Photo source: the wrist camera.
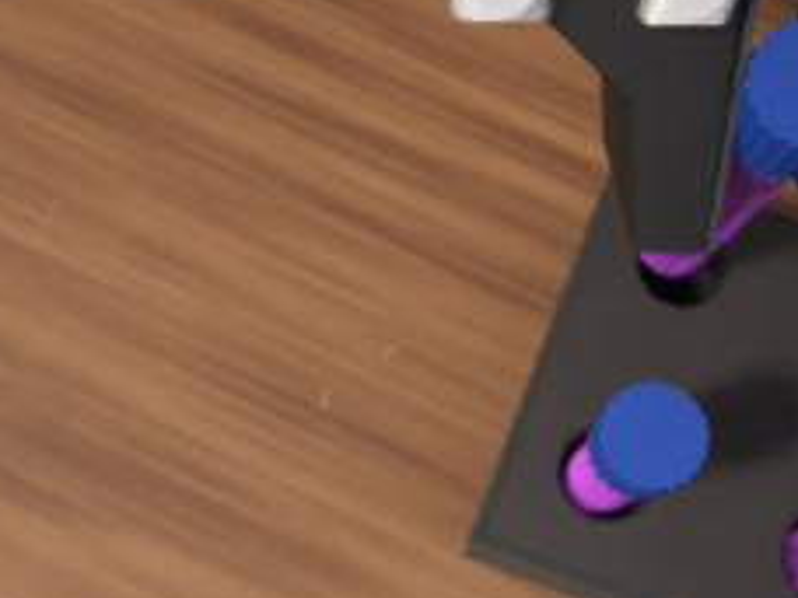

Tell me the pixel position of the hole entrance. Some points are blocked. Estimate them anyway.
[683, 261]

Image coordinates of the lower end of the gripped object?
[670, 241]

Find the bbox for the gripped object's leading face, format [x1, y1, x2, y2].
[638, 210, 702, 273]

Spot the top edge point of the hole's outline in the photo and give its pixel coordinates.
[681, 218]

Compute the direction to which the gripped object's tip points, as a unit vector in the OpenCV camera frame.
[-0.02, 0.10, 0.99]

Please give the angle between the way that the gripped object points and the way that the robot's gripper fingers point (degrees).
45.1°

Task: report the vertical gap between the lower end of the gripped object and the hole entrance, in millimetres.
5.8 mm

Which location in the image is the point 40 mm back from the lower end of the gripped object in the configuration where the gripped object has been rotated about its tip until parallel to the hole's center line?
[761, 107]

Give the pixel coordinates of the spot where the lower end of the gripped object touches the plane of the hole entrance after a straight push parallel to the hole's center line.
[661, 255]

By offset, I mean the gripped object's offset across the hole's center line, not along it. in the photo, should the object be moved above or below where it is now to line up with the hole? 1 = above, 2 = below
2

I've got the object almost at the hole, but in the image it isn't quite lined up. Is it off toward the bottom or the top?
top

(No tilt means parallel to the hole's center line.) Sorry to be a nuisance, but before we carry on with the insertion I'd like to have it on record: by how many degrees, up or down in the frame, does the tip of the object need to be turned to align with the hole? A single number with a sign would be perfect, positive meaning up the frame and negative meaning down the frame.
-3.9°
